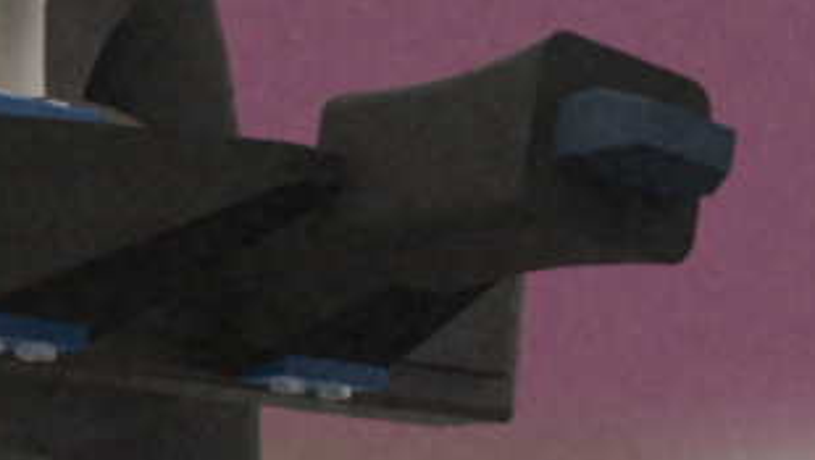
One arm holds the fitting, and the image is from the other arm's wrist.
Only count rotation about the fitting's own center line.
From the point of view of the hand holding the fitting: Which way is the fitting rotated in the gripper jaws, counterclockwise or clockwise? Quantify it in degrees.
Counterclockwise, 4°

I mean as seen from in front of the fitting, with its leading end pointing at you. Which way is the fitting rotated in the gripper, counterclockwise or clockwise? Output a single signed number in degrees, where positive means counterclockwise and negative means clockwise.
-4

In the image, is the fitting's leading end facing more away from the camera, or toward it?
Toward

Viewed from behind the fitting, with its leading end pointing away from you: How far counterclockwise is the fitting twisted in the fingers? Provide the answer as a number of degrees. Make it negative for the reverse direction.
4
